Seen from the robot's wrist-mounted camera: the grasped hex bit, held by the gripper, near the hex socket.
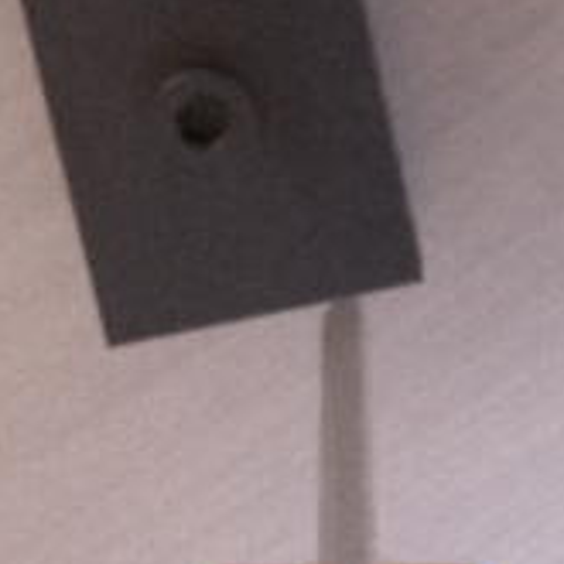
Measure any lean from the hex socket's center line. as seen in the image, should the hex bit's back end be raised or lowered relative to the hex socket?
it should be raised.

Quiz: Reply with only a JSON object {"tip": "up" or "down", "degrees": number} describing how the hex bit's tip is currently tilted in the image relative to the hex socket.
{"tip": "up", "degrees": 2}

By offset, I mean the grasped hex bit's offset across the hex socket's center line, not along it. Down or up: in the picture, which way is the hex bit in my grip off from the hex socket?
down
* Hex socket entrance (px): x=201, y=123
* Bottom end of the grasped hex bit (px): x=345, y=316
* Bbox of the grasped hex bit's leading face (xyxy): [323, 296, 366, 336]
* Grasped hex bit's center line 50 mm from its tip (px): x=347, y=543
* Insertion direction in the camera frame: [0.03, -0.23, 0.97]
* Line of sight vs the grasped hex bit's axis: 18°
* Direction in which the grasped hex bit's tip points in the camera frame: [0.02, -0.26, 0.96]
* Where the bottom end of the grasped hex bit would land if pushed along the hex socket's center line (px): x=345, y=288
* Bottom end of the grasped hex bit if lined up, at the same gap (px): x=195, y=144
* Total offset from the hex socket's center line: 20.2 mm
